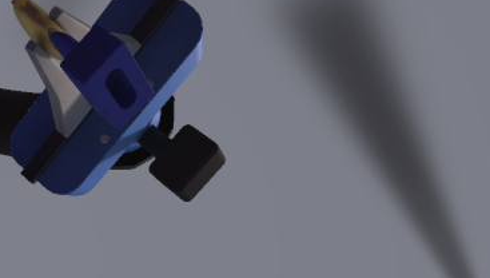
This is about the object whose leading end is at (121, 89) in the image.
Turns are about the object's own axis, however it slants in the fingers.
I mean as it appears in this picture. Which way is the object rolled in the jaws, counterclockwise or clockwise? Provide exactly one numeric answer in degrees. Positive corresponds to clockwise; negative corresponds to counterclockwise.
7

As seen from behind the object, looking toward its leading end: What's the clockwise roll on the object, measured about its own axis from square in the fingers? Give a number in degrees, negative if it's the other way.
-7

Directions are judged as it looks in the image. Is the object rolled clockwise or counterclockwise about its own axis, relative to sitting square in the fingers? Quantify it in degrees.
Clockwise, 7°
